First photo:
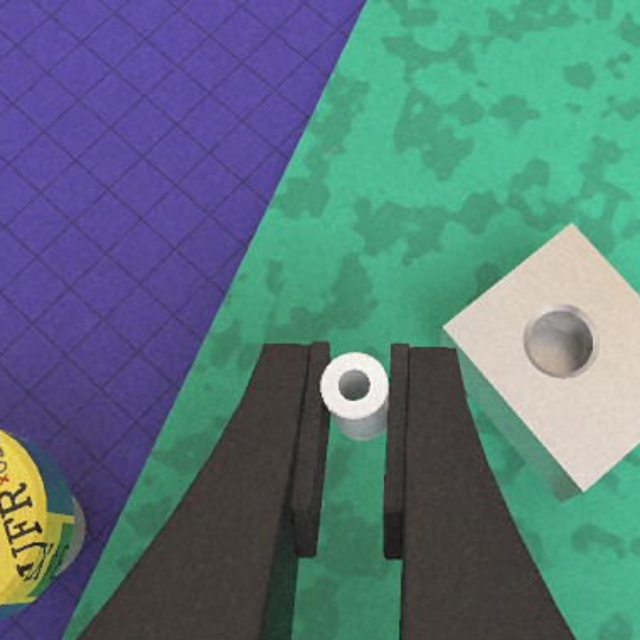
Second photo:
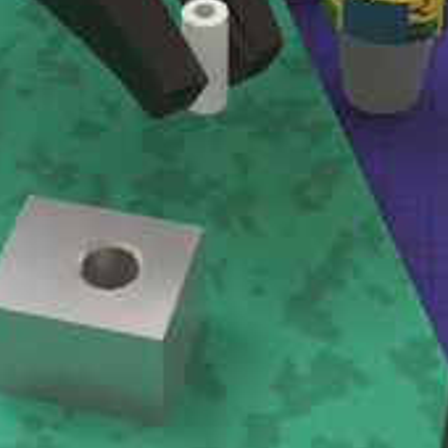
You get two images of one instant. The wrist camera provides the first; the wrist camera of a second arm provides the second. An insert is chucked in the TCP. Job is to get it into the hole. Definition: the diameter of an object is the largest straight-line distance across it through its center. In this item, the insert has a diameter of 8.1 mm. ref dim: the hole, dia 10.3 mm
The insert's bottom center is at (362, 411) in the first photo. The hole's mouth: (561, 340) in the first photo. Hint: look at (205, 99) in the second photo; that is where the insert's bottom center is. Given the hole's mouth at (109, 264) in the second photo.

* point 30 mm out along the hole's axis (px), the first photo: (595, 287)
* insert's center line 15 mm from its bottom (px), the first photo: (356, 392)
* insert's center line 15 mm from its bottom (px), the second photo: (205, 35)
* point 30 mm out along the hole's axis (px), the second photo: (102, 138)
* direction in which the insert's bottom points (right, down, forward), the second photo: [0.01, 0.70, 0.72]
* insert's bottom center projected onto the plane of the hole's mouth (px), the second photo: (205, 153)
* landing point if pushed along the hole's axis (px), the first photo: (367, 425)

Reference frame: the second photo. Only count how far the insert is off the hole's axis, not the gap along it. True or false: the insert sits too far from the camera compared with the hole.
True

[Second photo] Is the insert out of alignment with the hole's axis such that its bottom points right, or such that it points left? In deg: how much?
0.0°
